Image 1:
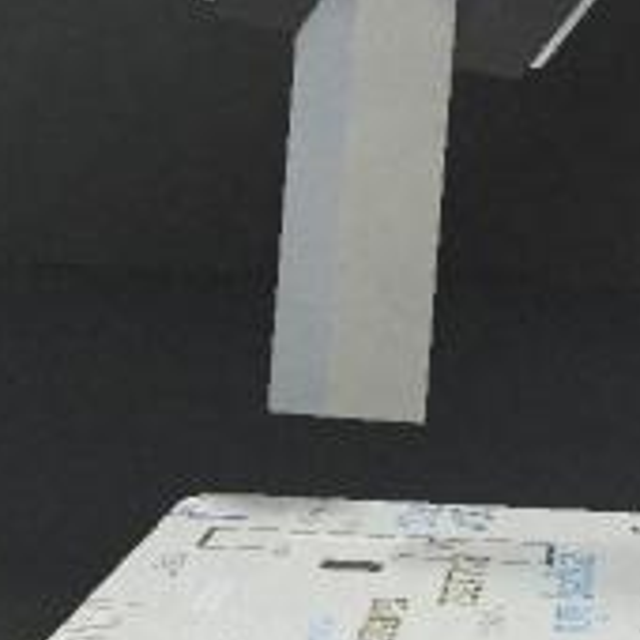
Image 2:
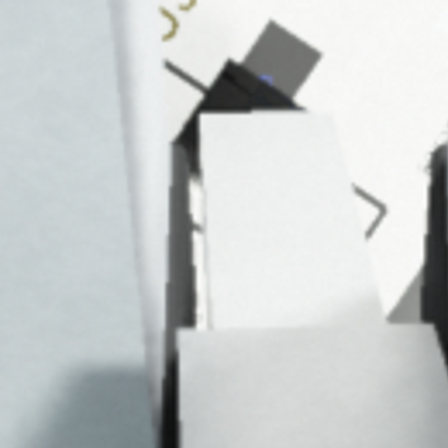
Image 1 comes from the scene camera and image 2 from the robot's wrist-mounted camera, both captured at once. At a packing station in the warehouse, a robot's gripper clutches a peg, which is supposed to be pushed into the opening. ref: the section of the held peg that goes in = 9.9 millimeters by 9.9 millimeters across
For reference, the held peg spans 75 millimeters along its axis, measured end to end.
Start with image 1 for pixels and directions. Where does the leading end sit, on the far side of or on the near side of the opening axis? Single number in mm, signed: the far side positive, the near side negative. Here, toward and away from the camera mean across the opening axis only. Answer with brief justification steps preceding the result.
Image 1: leading end at x=345, y=417, opening at x=341, y=548
Image 2: leading end at x=267, y=176, opening at x=246, y=148
Let g be the gap along the axis, d the offset away from image 1's camera, and s the offset to the right in image 1
s ≈ 0.0 mm
In image 1 it looks 11.4 mm out along the axis: 0.98 g + 0.18 d = 11.4
In image 2 it looks 0.0 mm across the axis (right is positive): -0.91 d - 0.41 s = 0.0
Solving: g = 11.6 mm, d = 0.0 mm
So: 0.0
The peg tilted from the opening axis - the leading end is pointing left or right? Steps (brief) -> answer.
Leading end at x=345, y=417
30 mm back along its center line: x=371, y=70
If it were straight, that would be at x=355, y=67
The difference has a component of 16.3 px right
At about 11.71 px/mm, that's 16.3 / 11.71 = 1.4 mm
Its rear end leans asin(1.4 / 30) = 3° that way, so its leading end points left
So: Left
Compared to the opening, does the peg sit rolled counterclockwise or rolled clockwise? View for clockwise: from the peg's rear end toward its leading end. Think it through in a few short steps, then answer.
Across its leading end, its midline runs from x=295, y=413 to x=394, y=420
Matched to the opening, that would run from x=288, y=412 to x=402, y=421
So it's rolled about 36° counterclockwise
So: Counterclockwise
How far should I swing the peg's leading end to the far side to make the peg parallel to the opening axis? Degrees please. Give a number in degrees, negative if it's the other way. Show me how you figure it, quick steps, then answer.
If it were straight, the peg would be seen about 82° from end-on
It's seen about 90° from end-on
Its rear end leans 90 - 82 = 8° to the far side, so its leading end points to the near side
So: +8
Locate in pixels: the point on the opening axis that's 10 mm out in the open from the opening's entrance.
x=344, y=435
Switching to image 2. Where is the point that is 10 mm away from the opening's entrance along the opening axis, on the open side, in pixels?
x=264, y=172
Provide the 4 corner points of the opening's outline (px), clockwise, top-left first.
x=229, y=58, x=335, y=129, x=262, y=235, x=156, y=167
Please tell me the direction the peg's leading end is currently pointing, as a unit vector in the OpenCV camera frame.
[-0.06, -0.35, 0.93]
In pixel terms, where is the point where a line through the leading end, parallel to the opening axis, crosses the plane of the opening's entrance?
x=245, y=148
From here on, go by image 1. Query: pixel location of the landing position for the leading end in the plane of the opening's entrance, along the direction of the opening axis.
x=341, y=548
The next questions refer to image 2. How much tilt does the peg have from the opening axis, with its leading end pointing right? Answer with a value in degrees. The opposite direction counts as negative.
+6
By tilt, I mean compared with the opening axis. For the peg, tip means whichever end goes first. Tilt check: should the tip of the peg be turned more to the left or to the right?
left
